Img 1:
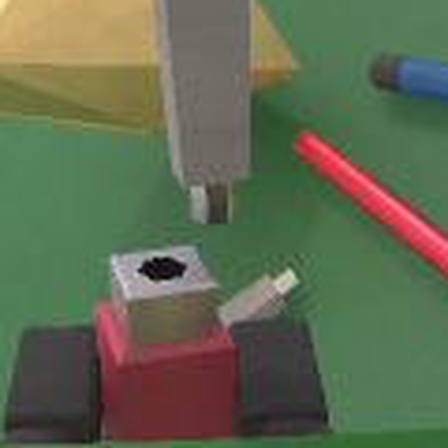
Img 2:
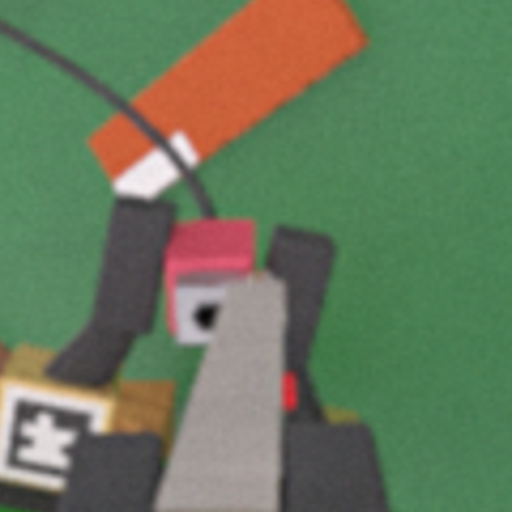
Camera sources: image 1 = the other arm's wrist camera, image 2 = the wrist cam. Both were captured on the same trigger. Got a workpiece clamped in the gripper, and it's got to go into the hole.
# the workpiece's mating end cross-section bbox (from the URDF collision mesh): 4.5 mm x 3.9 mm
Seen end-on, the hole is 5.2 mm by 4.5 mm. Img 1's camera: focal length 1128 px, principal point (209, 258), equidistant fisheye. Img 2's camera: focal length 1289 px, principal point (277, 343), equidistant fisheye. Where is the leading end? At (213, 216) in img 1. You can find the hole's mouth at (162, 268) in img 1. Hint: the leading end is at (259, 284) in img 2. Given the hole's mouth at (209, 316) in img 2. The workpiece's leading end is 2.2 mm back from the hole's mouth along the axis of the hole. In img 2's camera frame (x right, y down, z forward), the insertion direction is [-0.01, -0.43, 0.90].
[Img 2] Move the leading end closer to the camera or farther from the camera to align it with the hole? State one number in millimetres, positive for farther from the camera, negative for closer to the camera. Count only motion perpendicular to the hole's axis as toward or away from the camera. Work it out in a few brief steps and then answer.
Img 2: leading end at (259, 284), hole at (209, 316)
Img 1: leading end at (213, 216), hole at (162, 268)
Let g be the gap along the axis, d the offset away from img 2's camera, and s the offset to the right in img 2
s ≈ 6.5 mm
In img 2 it looks -4.9 mm out along the axis: 0.41 g + 0.91 d - 0.04 s = -4.9
In img 1 it looks 5.5 mm out along the axis: 0.86 g - 0.51 d + 0.08 s = 5.5
Solving: g = 2.2 mm, d = -6.1 mm
Final answer: +6.1
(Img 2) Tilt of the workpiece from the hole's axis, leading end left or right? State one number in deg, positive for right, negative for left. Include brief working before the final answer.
Leading end at (259, 284)
50 mm back along its center line: (228, 479)
If it were straight, that would be at (259, 478)
The difference has a component of 30.9 px left
At about 10.19 px/mm, that's 30.9 / 10.19 = 3.0 mm
Its tail end leans asin(3.0 / 50) = 3° that way, so its leading end points right
Final answer: +3
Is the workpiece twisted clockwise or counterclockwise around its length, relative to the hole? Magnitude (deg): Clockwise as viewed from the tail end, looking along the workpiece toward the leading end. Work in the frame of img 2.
Unclear from this view: somewhere between 16 degrees clockwise and 18 degrees counterclockwise. I'd look again from closer, or from another side.
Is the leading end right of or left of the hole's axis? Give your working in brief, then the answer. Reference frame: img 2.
Leading end at (259, 284), hole at (209, 316)
Gap along the axis ≈ 2.2 mm
Pushed straight in, it lands at (259, 278)
Its miss has a component of 48.2 px right
Scale that way ≈ 7.38 px/mm
Offset = 48.2 / 7.38 = 6.5 mm
Final answer: right
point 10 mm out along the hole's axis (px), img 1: (161, 180)
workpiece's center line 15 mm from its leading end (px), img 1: (205, 86)
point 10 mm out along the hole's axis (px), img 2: (206, 348)
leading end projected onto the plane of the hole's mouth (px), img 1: (212, 234)
